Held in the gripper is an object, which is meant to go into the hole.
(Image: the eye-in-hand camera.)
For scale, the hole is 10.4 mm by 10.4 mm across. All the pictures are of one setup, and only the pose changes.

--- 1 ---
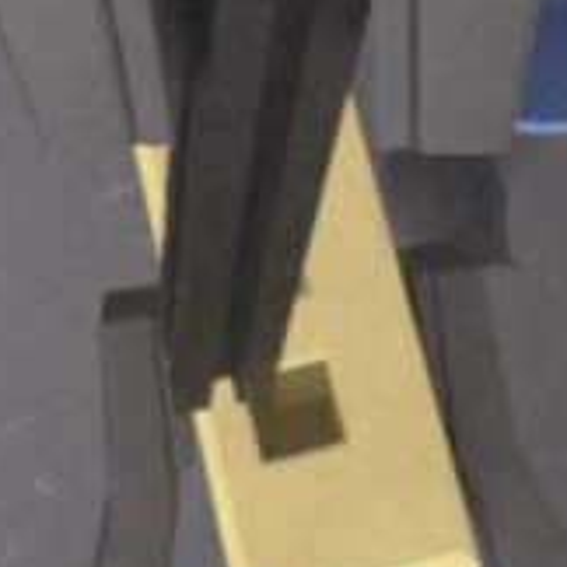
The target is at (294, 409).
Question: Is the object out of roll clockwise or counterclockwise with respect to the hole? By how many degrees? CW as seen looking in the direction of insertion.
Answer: Clockwise, 1.4°
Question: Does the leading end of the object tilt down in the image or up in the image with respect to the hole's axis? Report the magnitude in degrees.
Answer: Down, 3.1°
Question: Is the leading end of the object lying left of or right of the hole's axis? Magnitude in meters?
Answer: Left, 0.007 m
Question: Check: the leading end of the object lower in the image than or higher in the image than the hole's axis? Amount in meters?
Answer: Lower, 0.002 m
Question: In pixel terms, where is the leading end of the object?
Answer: (213, 360)
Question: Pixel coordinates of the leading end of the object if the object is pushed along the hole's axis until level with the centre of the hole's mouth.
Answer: (232, 424)

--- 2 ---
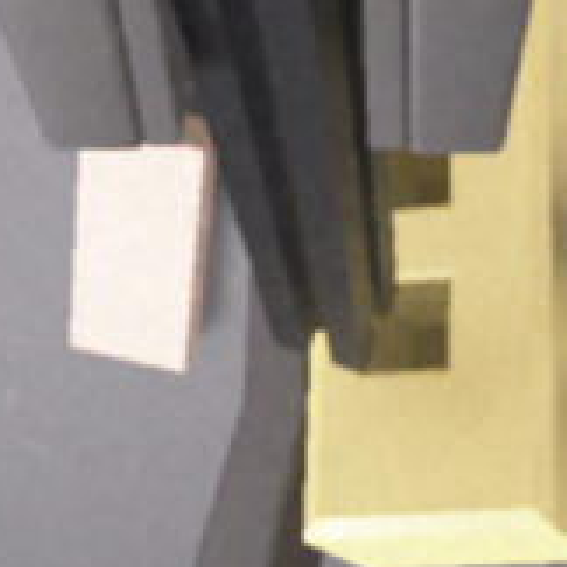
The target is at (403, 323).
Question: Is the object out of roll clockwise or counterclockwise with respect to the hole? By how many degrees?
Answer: Clockwise, 19.6°
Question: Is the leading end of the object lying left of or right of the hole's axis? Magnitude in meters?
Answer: Left, 0.003 m
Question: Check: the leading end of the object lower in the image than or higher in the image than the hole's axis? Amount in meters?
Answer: Lower, 0.002 m
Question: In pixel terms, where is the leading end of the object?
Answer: (337, 315)
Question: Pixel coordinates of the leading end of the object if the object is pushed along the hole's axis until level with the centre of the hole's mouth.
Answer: (376, 345)
